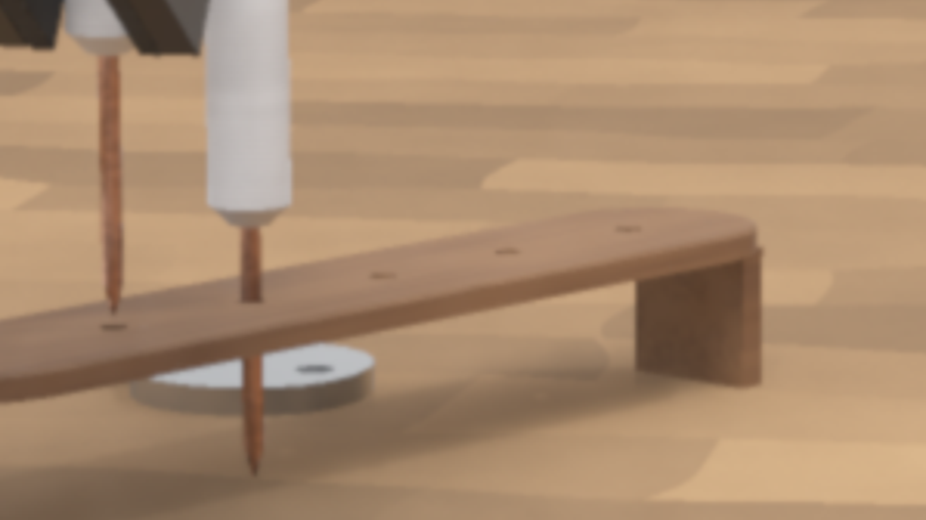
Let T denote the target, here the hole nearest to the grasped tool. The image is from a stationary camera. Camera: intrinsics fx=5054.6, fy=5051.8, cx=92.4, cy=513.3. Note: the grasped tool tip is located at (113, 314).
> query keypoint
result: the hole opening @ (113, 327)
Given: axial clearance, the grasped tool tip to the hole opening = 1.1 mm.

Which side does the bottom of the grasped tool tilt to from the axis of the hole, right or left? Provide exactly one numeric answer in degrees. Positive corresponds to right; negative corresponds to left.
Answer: 0
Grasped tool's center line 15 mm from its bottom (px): (110, 152)
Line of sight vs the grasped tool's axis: 80°
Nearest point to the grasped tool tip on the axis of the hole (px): (113, 315)
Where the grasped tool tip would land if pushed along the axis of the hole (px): (114, 326)
